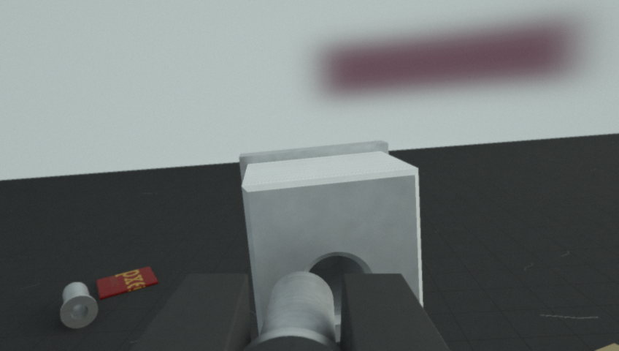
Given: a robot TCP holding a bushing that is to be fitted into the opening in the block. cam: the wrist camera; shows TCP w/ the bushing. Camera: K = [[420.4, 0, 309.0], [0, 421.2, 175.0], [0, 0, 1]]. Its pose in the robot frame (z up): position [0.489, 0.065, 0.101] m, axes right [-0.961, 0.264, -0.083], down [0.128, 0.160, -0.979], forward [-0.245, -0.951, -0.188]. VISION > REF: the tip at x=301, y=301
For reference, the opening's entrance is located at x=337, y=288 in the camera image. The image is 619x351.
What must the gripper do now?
Tilt the bushing's back end 7° to the right and 4° further from the camera, pivoting on its tip. Move the bushing 7.4 mm to the right and 3.1 mm further from the camera. Then slide it straight in.
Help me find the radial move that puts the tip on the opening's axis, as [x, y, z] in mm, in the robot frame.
[-7.7, 1.3, -1.8]
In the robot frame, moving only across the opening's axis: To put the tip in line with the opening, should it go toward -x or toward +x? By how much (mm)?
-x, 7.7 mm
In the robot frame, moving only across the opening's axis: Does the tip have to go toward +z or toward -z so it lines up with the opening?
-z
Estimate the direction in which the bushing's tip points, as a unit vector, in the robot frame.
[-0.29, -0.96, -0.04]
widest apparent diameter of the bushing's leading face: 63 px
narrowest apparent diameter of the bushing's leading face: 59 px
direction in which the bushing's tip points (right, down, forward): [0.03, -0.15, 0.99]
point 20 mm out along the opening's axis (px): x=357, y=343
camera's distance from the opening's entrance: 9.0 cm
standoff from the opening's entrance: 7.0 mm
